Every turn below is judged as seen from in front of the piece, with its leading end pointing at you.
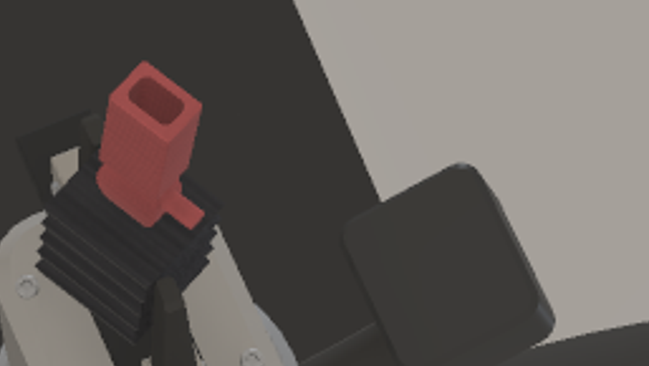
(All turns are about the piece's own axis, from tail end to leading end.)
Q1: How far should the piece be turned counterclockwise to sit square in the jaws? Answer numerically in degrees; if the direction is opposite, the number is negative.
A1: -28
